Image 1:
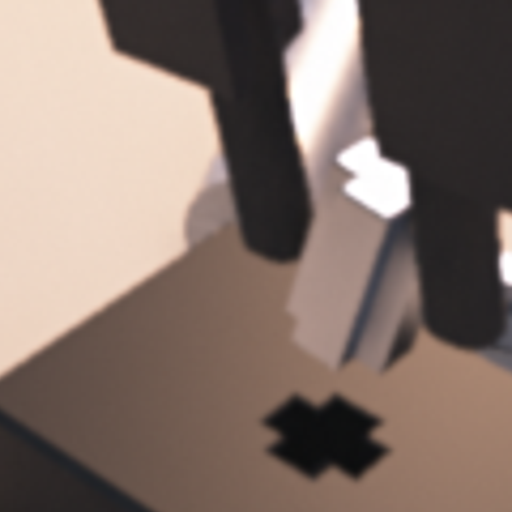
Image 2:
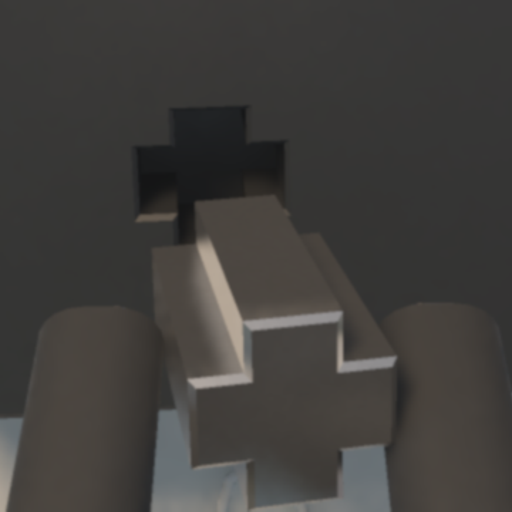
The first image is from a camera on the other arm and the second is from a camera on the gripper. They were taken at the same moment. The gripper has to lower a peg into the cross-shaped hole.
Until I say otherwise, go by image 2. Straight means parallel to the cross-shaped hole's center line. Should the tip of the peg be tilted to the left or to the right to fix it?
The tip should be tilted to the right.

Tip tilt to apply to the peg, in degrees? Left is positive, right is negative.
-6.8°

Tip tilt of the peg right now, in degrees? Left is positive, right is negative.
+6.8°

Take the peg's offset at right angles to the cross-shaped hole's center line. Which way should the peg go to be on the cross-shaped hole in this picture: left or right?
left

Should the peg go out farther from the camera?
No

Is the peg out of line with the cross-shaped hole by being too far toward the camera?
No

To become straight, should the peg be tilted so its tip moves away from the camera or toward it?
It should be tilted so its tip moves toward the camera.
